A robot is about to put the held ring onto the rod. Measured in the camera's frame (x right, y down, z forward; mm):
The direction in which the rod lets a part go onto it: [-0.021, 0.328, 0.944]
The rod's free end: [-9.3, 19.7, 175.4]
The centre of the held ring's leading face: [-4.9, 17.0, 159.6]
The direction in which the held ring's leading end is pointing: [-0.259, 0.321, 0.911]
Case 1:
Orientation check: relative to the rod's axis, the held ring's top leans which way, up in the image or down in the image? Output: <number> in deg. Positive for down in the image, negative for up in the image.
0
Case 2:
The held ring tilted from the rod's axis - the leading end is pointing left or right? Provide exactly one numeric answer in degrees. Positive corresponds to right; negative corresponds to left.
-14
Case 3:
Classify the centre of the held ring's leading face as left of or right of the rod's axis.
Right
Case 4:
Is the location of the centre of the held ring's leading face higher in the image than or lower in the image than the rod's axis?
Lower
